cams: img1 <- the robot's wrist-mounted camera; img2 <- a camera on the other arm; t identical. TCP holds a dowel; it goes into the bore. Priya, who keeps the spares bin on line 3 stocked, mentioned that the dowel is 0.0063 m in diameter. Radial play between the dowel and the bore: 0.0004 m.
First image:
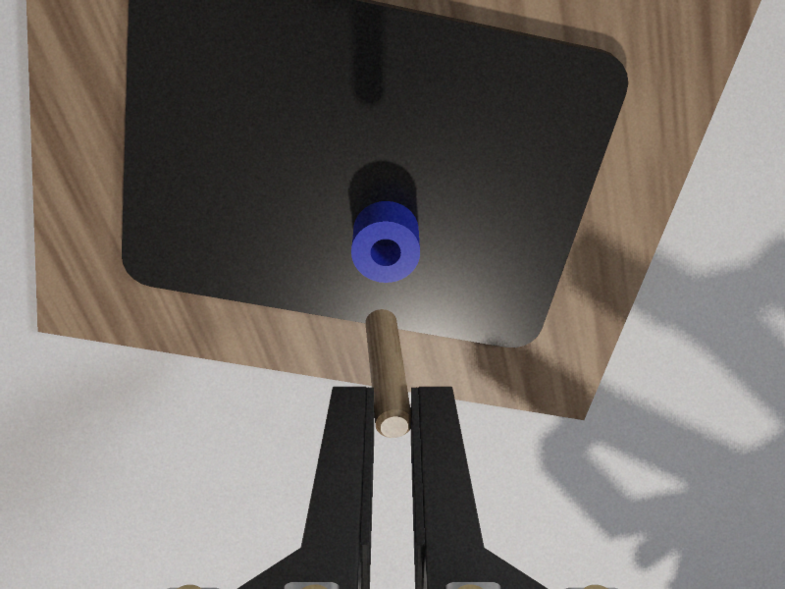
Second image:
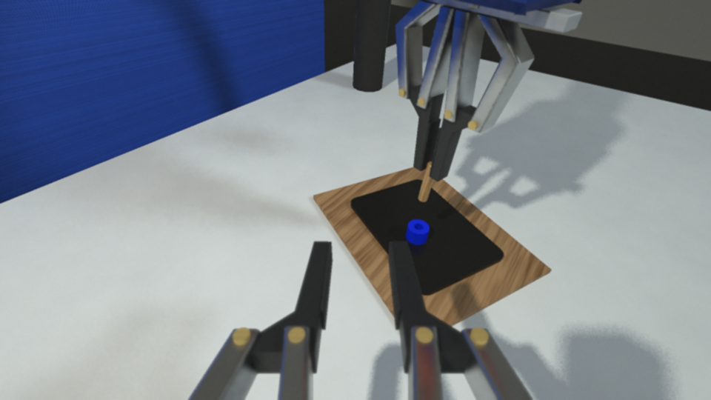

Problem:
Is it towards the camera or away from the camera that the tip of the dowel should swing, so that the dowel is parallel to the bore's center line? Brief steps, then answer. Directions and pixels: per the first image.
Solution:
If it were straight, the dowel would be seen about 33° from end-on
It's seen about 35° from end-on
Its tail end leans 35 - 33 = 2° away from the camera, so its tip points towards the camera
Final answer: Away

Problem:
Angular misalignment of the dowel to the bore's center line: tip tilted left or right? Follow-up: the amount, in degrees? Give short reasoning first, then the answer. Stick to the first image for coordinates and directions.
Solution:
Tip at [380, 320]
30 mm back along its center line: [393, 422]
If it were straight, that would be at [378, 417]
The difference has a component of 15.6 px right
At about 6.02 px/mm, that's 15.6 / 6.02 = 2.6 mm
Its tail end leans asin(2.6 / 30) = 5° that way, so its tip points left
Final answer: Left, 5°

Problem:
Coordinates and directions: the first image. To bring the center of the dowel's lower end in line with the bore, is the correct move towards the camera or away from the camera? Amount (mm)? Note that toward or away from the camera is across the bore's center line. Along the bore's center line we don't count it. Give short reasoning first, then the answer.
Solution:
The first image: tip at [380, 320], bore at [385, 252]
The second image: tip at [422, 199], bore at [418, 226]
Let g be the gap along the axis, d the offset away from the first image's camera, and s the offset to the right in the first image
s ≈ -0.8 mm
In the first image it looks 13.4 mm out along the axis: 0.46 g + 0.89 d = 13.4
In the second image it looks 18.7 mm out along the axis: 0.74 g - 0.55 d - 0.38 s = 18.7
Solving: g = 26.0 mm, d = 1.6 mm
Final answer: Towards, 1.6 mm
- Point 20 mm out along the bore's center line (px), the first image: [385, 298]
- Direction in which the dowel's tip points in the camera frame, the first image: [-0.09, -0.54, 0.84]
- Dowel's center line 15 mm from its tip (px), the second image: [427, 183]
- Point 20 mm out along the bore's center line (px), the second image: [423, 205]
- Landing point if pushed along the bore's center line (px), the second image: [416, 226]
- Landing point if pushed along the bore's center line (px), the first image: [382, 258]

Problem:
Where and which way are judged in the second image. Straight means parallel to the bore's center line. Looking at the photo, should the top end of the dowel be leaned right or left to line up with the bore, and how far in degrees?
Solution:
Left, 3°

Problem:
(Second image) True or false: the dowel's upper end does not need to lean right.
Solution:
true
